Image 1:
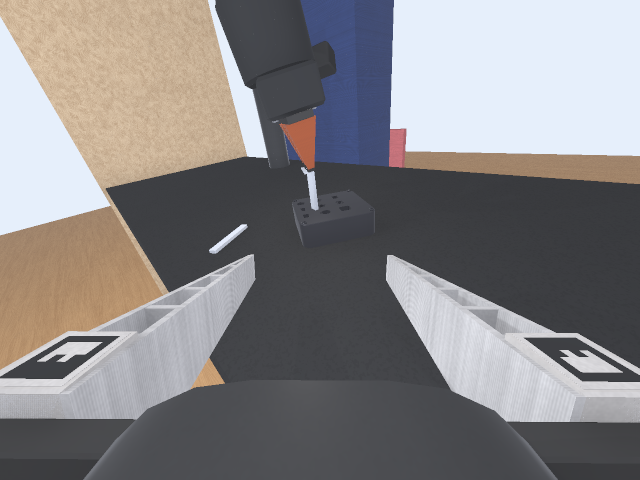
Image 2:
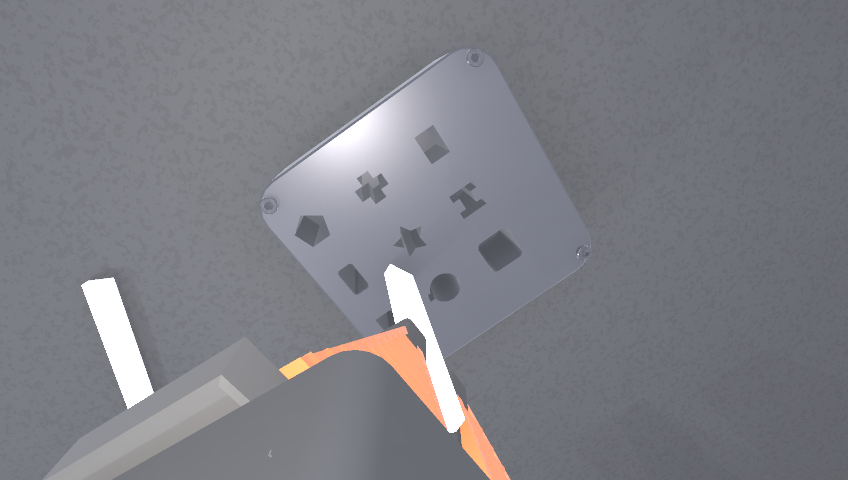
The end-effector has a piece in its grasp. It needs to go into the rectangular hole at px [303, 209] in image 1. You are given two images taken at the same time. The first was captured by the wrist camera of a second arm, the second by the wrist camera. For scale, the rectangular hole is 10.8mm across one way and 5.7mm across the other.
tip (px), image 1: [314, 208]
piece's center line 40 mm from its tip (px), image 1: [311, 177]
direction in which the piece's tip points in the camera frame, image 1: [0.10, 0.85, 0.52]
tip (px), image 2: [398, 274]
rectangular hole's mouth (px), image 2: [353, 279]
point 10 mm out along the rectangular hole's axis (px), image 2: [353, 291]
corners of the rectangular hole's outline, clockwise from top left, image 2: [337, 272], [350, 263], [369, 286], [356, 295]
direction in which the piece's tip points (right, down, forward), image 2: [-0.18, -0.36, 0.91]
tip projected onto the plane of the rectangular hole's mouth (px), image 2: [398, 273]
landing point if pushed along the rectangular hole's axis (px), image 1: [315, 209]
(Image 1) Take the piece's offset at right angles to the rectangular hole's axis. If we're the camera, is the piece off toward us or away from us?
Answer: toward us
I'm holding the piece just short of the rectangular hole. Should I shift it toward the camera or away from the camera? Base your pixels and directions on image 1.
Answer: I should shift it away from the camera.
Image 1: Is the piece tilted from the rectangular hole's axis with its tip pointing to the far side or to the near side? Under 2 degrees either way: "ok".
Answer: far side
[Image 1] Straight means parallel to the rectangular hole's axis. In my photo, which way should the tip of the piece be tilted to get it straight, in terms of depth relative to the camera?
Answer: Toward the camera
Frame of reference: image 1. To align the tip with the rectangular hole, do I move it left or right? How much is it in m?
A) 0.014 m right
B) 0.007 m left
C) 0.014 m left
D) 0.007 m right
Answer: C
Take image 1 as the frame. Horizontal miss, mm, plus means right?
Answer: 14 mm
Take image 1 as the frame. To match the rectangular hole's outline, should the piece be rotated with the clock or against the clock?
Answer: with
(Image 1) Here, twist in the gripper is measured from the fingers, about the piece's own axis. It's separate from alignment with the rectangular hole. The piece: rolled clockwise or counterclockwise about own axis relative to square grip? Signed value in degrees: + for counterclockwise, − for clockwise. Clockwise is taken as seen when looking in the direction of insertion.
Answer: 23.9
